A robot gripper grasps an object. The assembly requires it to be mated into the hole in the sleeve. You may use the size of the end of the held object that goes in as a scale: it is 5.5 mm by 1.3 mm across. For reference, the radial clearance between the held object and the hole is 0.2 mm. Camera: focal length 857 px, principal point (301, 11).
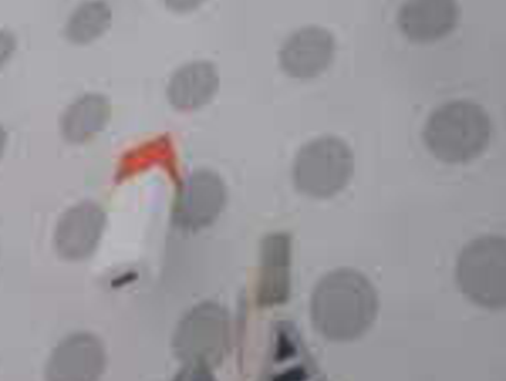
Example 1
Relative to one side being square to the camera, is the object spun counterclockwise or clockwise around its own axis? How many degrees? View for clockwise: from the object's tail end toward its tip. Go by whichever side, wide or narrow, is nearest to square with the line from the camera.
Unclear from this view: probably between 12.0 deg clockwise and 22.0 deg counterclockwise. I'd look again from closer, or from another side.
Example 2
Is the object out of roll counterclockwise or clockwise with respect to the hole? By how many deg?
Can't tell exactly from this view: probably between 33.0 deg clockwise and 1.0 deg counterclockwise. A closer look or another angle would help.
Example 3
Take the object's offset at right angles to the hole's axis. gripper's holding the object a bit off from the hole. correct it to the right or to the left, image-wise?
to the left
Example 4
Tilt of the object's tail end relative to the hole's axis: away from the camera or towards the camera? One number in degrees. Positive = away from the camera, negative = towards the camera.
7.6
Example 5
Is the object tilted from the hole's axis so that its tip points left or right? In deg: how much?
right, 2.4 deg
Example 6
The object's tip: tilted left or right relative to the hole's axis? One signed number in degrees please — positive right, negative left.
2.4
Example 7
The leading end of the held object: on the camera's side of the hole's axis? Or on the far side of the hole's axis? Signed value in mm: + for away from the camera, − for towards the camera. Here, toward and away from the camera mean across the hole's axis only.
-24
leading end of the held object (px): (276, 235)
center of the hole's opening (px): (124, 279)
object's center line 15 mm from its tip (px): (272, 298)
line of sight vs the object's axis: 40.3 deg
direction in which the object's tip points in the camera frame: [0.02, -0.43, 0.90]
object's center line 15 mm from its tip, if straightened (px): (277, 288)
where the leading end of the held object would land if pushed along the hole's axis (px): (275, 189)
